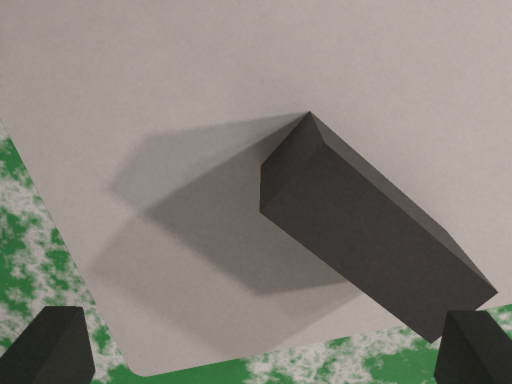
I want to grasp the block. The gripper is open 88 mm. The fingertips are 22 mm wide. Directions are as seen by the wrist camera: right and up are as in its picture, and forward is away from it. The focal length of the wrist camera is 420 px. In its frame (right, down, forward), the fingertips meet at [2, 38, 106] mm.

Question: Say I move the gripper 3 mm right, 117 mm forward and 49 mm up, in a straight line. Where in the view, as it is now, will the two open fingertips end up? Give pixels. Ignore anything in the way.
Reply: [181, 170] and [347, 171]

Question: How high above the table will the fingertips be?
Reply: 7 mm

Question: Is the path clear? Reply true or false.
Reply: false

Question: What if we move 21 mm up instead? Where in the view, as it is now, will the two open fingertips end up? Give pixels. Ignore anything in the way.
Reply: [89, 258] and [439, 261]

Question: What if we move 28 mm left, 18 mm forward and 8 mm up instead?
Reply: [19, 293] and [318, 296]
